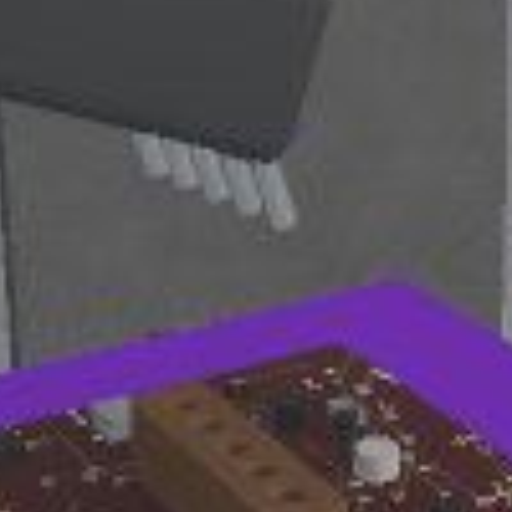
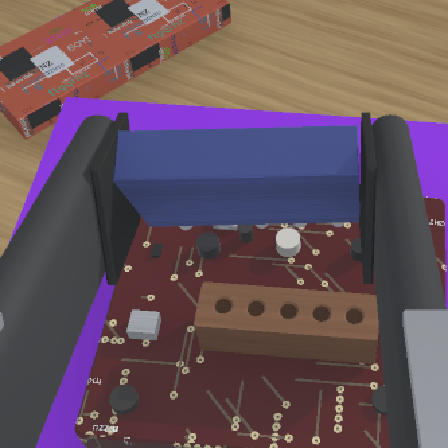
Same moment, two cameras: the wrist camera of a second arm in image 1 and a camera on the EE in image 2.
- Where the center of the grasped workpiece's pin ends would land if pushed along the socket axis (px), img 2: (269, 304)
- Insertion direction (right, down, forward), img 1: [0.11, 0.94, 0.32]

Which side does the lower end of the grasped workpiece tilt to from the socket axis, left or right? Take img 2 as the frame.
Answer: Right

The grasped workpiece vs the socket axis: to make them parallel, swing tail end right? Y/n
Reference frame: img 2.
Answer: Yes

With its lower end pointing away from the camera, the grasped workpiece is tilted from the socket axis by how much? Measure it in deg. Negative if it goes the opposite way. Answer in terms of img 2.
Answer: 16

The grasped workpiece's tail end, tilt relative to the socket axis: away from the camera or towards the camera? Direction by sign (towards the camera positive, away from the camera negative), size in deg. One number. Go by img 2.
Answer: 16

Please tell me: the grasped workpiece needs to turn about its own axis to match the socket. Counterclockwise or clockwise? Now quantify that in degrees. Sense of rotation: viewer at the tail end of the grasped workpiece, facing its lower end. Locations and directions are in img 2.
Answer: 5° clockwise
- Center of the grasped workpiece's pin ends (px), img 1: (218, 195)
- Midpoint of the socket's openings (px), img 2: (288, 310)
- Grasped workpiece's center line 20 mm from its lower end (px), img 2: (250, 189)
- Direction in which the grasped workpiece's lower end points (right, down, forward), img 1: [0.39, 0.85, 0.35]

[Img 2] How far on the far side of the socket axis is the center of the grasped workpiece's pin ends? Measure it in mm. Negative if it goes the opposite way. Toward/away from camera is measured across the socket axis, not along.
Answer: 2.1

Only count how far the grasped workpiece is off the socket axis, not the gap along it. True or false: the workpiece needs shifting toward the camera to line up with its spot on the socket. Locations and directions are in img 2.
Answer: True
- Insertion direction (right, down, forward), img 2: [-0.02, 0.64, 0.77]
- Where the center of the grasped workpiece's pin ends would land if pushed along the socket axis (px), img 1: (225, 431)

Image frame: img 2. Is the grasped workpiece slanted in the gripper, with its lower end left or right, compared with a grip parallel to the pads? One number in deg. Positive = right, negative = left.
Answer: 3
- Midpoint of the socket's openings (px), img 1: (233, 446)
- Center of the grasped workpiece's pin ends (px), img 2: (262, 221)
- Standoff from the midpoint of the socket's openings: 35.6 mm
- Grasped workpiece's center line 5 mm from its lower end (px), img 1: (207, 164)
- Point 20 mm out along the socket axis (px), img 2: (285, 267)

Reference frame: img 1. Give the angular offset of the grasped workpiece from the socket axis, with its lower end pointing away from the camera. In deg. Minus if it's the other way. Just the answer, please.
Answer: 7
